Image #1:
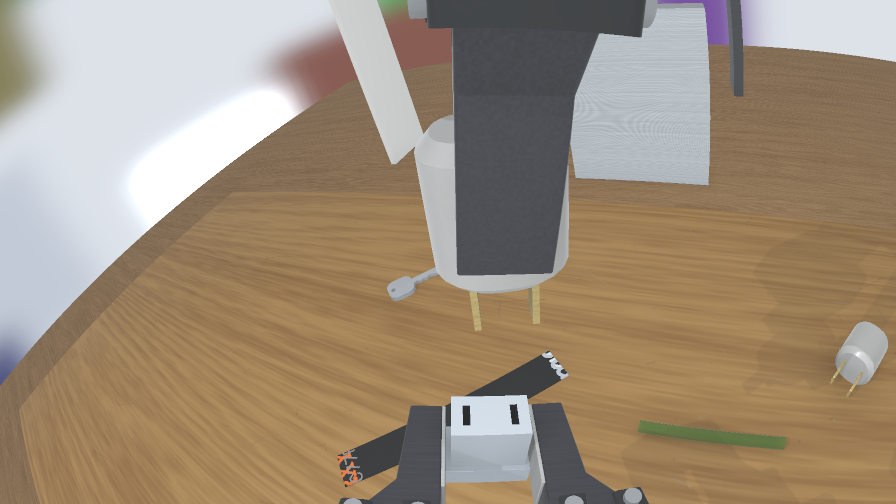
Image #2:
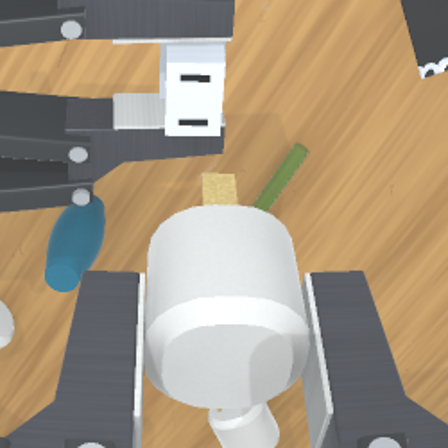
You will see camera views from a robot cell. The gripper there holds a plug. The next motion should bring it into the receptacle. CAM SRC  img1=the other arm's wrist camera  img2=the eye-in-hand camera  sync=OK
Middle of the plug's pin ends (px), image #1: x=506, y=318
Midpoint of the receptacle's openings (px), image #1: x=490, y=414
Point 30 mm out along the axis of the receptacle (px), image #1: x=499, y=333
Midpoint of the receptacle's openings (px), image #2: x=194, y=100
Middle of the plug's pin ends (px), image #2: x=216, y=201
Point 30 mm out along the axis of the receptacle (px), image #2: x=198, y=191
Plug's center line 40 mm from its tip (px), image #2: x=225, y=349
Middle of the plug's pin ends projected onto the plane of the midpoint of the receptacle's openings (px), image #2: x=209, y=107
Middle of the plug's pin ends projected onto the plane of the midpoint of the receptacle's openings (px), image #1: x=496, y=404

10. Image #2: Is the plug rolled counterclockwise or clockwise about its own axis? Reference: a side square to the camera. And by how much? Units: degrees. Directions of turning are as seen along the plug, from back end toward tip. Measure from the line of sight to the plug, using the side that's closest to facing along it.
Clockwise, 6°

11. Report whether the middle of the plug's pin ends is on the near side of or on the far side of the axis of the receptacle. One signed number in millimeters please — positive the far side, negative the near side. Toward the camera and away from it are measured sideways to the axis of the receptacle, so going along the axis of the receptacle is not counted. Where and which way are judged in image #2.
2.1

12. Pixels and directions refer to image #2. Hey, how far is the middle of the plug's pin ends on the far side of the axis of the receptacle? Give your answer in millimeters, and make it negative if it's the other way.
2.1

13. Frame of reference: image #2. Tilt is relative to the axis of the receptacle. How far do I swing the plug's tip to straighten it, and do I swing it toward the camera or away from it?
8°, toward the camera

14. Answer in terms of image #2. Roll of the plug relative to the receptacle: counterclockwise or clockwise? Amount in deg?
0°
